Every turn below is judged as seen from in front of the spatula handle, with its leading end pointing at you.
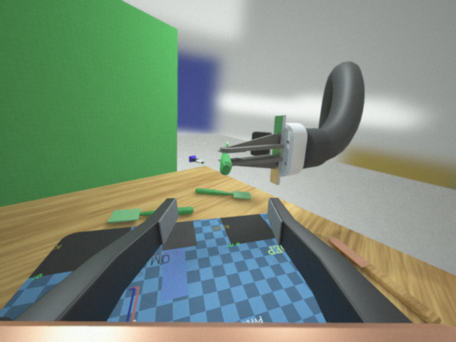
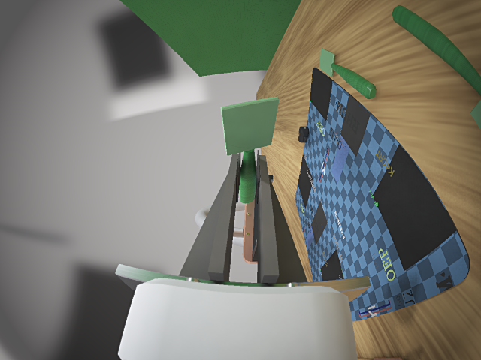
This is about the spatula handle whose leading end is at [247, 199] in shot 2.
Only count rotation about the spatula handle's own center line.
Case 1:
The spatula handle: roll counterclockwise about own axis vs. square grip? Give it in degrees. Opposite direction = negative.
-20
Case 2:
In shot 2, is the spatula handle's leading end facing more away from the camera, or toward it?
away
